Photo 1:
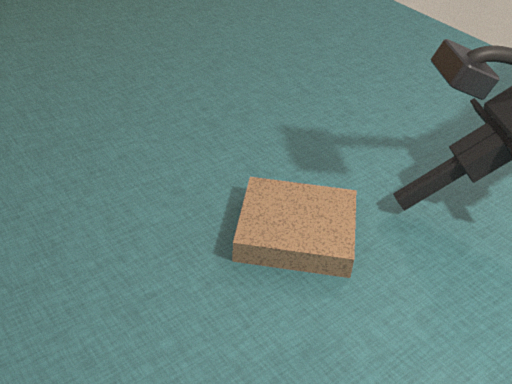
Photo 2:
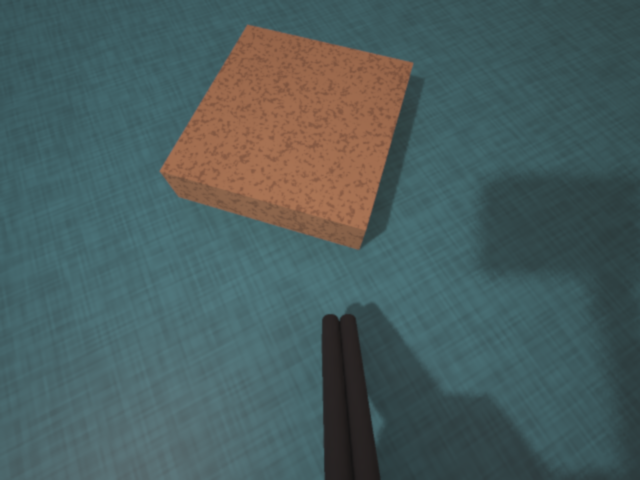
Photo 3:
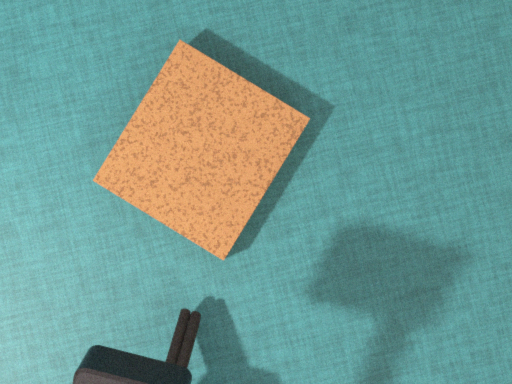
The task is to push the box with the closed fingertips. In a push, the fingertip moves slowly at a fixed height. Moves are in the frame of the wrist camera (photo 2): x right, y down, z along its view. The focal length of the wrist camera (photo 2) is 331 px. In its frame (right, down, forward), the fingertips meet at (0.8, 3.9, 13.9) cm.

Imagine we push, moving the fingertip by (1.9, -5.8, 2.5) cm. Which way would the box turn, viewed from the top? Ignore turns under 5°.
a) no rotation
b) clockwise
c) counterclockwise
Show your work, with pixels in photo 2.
The push goes from (338, 332) to (373, 200).
In photo 2, it goes mostly up.
The center of mass is at (298, 128).
The push's line passes right of the center of mass.
Pushing up, right of the center of mass, turns it counterclockwise.
Answer: c
